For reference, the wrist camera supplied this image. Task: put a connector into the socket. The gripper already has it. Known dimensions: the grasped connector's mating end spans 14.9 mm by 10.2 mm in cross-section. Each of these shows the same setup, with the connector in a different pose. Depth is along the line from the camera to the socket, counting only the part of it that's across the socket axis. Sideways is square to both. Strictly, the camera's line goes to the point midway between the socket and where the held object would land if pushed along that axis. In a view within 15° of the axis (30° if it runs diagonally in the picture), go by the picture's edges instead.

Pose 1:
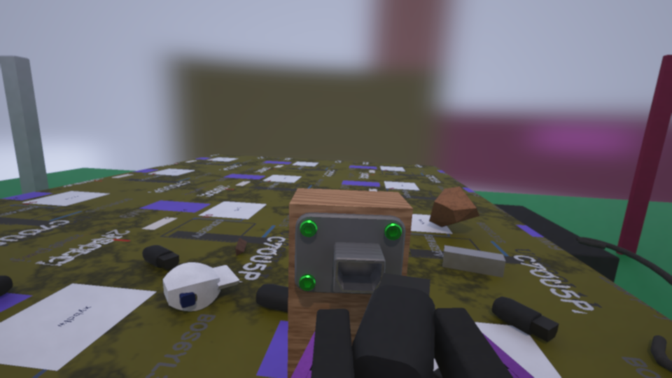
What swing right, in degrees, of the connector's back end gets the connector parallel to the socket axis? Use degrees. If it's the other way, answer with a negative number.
18
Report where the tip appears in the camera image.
(406, 289)

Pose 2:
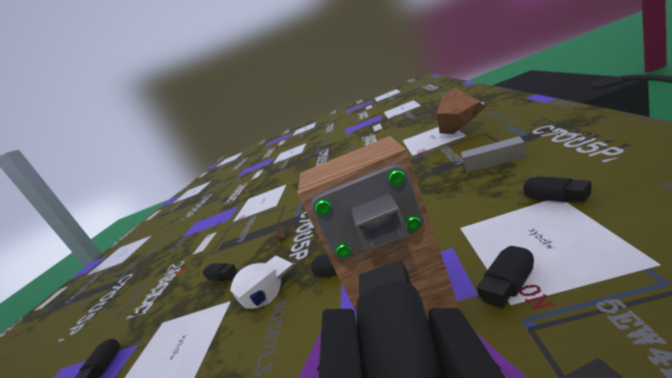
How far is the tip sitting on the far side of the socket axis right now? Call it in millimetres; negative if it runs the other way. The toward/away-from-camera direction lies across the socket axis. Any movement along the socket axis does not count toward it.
3.1
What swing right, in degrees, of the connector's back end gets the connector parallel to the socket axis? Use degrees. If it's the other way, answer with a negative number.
8
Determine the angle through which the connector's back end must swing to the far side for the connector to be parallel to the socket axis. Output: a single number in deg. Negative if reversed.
0
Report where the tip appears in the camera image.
(385, 278)

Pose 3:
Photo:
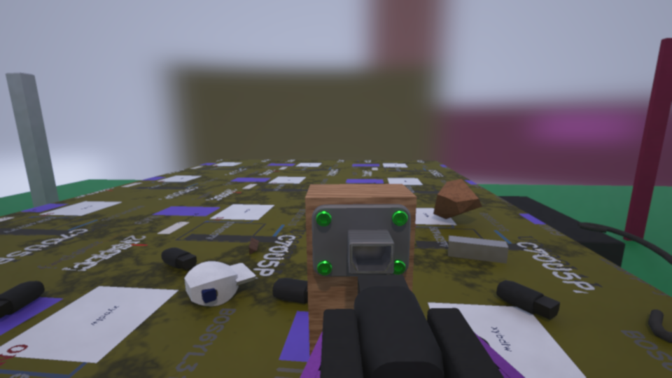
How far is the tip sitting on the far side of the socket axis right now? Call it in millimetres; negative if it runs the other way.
0.0
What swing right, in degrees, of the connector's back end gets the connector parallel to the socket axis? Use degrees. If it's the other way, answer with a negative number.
0
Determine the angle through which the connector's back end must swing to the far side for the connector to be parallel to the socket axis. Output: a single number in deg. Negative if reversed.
0
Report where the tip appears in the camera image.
(379, 288)
